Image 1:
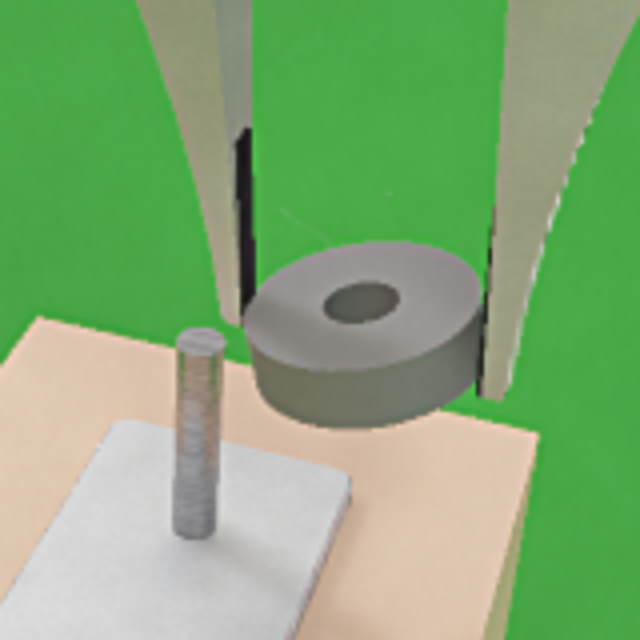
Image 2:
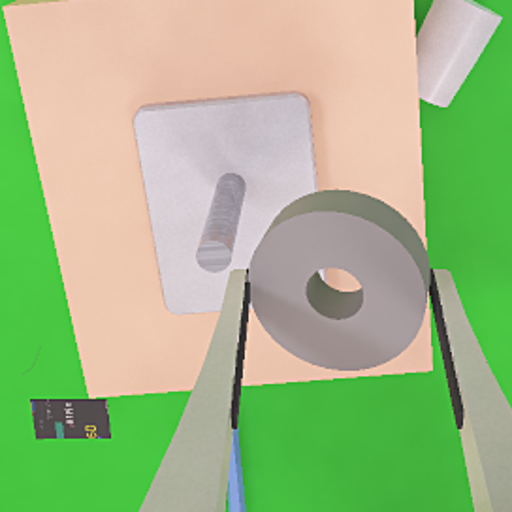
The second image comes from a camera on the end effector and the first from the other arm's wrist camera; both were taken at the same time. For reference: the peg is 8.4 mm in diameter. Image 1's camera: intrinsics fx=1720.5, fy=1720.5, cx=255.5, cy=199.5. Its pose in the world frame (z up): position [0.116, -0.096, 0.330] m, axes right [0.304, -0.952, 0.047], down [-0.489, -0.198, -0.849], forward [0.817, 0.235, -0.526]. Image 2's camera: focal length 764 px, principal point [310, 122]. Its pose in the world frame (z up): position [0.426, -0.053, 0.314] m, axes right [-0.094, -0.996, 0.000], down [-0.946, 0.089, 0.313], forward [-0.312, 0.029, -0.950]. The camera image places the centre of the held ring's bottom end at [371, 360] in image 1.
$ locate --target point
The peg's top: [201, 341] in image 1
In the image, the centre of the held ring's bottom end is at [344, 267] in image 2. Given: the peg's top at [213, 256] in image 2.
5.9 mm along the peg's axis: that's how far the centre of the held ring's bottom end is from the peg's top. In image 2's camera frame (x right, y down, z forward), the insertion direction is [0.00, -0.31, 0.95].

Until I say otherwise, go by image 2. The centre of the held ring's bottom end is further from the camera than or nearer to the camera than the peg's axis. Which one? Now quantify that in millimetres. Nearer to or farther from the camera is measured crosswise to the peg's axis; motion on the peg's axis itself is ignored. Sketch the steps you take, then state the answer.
Image 2: leading end at [344, 267], peg at [213, 256]
Image 1: leading end at [371, 360], peg at [201, 341]
Let g be the gap along the axis, d the offset away from image 2's camera, and s the offset to the right in image 2
s ≈ 30.2 mm
In image 2 it looks -4.3 mm out along the axis: 0.49 g + 0.86 d - 0.15 s = -4.3
In image 1 it looks -2.2 mm out along the axis: 0.8 g - 0.52 d - 0.28 s = -2.2
Solving: g = 5.8 mm, d = -3.1 mm
Answer: 3.1 mm nearer
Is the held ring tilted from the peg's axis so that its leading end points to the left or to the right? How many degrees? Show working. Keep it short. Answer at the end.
Leading end at [344, 267]
10 mm back along its center line: [335, 290]
If it were straight, that would be at [346, 290]
The difference has a component of 10.4 px to the left
At about 4.64 px/mm, that's 10.4 / 4.64 = 2.2 mm
Its rear end leans asin(2.2 / 10) = 13° that way, so its leading end points to the right
Answer: 13 deg right
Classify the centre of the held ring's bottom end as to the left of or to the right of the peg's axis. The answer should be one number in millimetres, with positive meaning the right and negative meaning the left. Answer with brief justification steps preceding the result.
Leading end at [344, 267], peg at [213, 256]
Gap along the axis ≈ 5.9 mm
Pushed straight on, it lands at [343, 255]
Its miss has a component of 128.9 px to the right
Scale that way ≈ 4.26 px/mm
Offset = 128.9 / 4.26 = 30.3 mm
Answer: 30.3
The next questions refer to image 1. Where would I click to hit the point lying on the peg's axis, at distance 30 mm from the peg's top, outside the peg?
[206, 193]
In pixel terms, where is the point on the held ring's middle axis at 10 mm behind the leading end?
[362, 309]
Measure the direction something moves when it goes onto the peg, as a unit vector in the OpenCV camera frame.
[-0.05, 0.85, 0.53]
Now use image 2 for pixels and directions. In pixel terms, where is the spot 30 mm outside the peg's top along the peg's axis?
[195, 329]
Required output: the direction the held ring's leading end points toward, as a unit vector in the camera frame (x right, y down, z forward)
[0.23, -0.32, 0.92]
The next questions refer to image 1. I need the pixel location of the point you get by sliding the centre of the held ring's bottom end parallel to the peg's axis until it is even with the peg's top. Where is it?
[368, 389]
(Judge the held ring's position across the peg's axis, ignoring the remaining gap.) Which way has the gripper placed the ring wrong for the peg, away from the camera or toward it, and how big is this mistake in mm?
Toward the camera, 9.9 mm.
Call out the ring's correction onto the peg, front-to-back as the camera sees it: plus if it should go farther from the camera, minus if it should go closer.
+9.9 mm
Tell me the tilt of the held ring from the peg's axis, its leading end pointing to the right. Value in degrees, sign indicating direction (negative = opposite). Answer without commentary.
13
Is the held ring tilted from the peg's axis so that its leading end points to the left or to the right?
right
